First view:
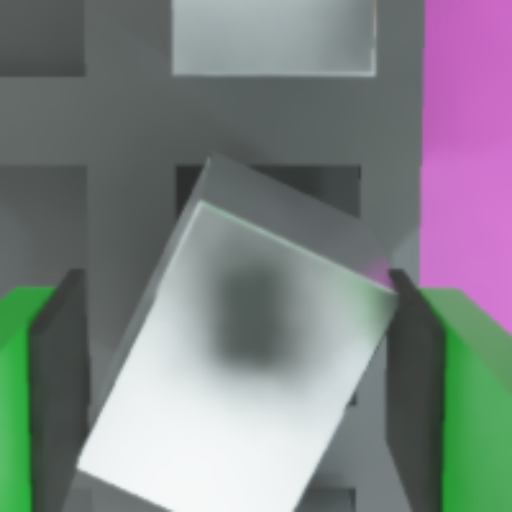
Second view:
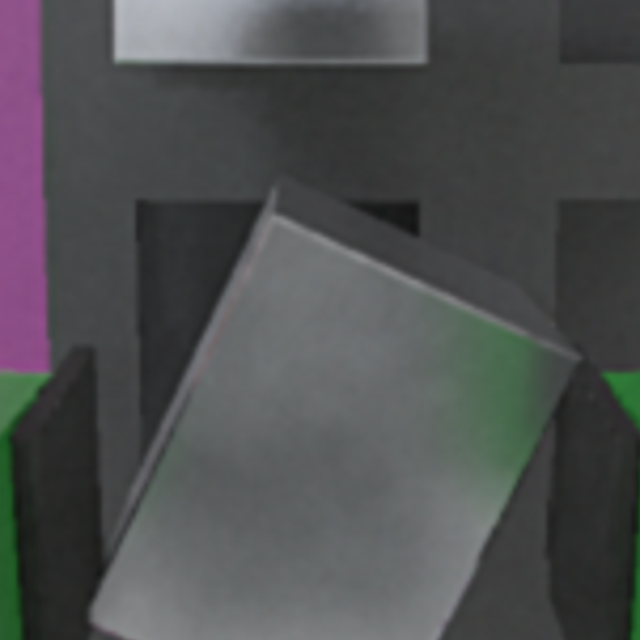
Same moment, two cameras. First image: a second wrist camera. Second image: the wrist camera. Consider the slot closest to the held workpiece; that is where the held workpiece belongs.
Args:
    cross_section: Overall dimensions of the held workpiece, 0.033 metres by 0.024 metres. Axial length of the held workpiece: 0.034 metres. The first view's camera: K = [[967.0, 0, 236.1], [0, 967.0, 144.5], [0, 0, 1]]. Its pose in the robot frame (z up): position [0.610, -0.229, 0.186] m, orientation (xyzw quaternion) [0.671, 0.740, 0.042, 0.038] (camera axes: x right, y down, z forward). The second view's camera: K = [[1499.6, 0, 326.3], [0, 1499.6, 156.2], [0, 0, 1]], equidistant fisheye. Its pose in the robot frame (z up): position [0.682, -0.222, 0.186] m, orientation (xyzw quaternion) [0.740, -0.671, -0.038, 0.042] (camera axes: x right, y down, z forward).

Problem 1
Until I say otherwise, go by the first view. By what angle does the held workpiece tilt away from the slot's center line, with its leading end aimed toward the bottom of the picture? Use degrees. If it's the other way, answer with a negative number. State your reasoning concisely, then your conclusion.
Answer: Leading end at (239, 289)
30 mm back along its center line: (236, 370)
If it were straight, that would be at (240, 360)
The difference has a component of 10.8 px toward the bottom of the picture
At about 8.74 px/mm, that's 10.8 / 8.74 = 1.2 mm
Its tail end leans asin(1.2 / 30) = 2° that way, so its leading end points toward the top of the picture
Final answer: -2

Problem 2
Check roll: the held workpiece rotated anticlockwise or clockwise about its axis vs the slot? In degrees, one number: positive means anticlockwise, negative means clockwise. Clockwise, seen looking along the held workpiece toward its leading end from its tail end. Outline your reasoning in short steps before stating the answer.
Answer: Across its leading end, its midline runs from (162, 253) to (315, 324)
Matched to the slot, that would run from (154, 289) to (324, 289)
So it's rolled about 25° clockwise
Final answer: -25

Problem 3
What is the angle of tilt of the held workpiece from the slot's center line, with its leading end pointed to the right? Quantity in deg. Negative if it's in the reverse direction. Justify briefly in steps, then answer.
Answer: Leading end at (239, 289)
30 mm back along its center line: (236, 370)
If it were straight, that would be at (240, 360)
The difference has a component of 3.6 px to the left
At about 9.03 px/mm, that's 3.6 / 9.03 = 0.4 mm
Its tail end leans asin(0.4 / 30) = 1° that way, so its leading end points to the right
Final answer: +1

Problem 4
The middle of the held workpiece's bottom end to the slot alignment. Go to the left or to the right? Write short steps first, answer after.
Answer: Leading end at (239, 289), slot at (267, 287)
Gap along the axis ≈ 1.2 mm
Pushed straight in, it lands at (239, 287)
Its miss has a component of 28.2 px to the left
Scale that way ≈ 7.01 px/mm
Offset = 28.2 / 7.01 = 4.0 mm
Final answer: right

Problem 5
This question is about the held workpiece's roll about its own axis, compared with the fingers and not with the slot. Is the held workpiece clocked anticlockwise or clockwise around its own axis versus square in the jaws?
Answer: clockwise
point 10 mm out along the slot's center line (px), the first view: (269, 306)
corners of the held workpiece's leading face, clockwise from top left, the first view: (212, 149), (367, 222), (265, 423), (114, 354)
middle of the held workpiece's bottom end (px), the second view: (322, 389)
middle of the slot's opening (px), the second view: (279, 386)
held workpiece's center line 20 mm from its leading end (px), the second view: (325, 446)
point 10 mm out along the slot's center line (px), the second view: (275, 417)
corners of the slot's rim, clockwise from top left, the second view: (135, 200), (421, 200), (416, 561), (145, 559)
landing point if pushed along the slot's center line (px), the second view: (322, 386)

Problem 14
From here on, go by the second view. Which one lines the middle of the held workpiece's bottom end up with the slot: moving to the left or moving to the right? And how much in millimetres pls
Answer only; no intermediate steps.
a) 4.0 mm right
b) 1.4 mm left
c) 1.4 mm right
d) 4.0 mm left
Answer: d

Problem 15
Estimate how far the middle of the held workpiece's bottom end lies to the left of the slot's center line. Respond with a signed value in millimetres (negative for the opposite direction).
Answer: -4.0
